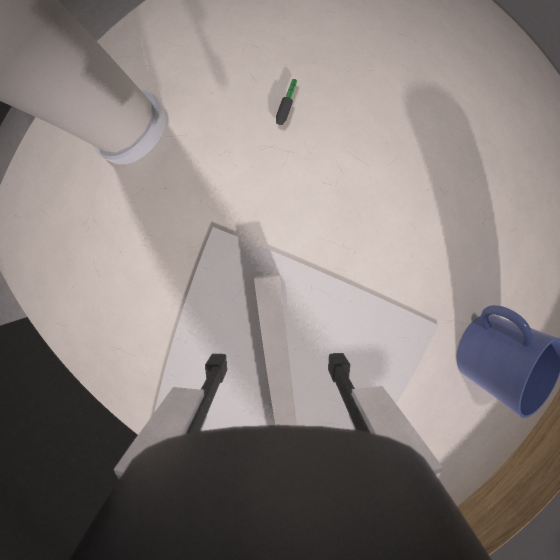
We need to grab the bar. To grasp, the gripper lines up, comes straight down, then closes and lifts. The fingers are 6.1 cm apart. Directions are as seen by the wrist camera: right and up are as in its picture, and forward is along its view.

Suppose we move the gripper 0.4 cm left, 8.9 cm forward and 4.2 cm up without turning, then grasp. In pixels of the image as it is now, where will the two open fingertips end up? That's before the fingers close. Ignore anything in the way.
(241, 288) and (307, 287)

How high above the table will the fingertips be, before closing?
0.7 cm

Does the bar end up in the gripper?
Yes.

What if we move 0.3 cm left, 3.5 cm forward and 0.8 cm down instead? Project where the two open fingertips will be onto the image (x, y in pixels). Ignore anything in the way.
(233, 358) and (315, 358)

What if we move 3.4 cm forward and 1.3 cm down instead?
(236, 364) and (319, 364)

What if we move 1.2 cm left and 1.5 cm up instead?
(206, 337) and (308, 338)

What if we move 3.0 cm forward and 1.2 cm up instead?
(235, 333) and (320, 333)
